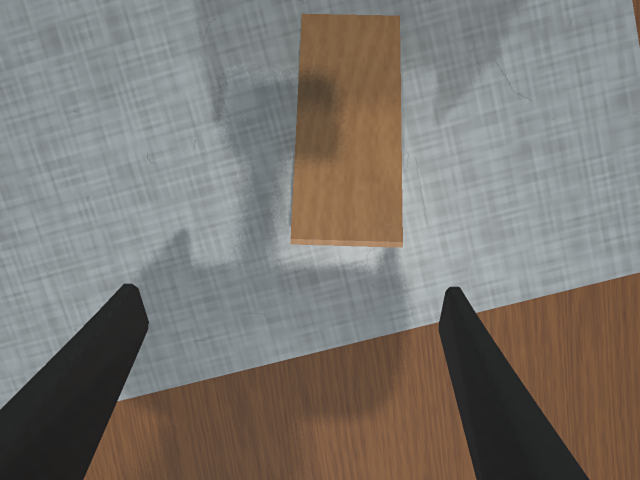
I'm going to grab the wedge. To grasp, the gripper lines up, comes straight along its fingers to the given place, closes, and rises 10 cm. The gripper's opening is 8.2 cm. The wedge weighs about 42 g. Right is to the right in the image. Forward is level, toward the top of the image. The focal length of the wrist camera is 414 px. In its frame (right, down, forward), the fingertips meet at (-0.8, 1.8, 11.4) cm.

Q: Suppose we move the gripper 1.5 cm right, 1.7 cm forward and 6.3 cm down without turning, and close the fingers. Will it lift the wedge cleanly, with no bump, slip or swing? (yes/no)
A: yes
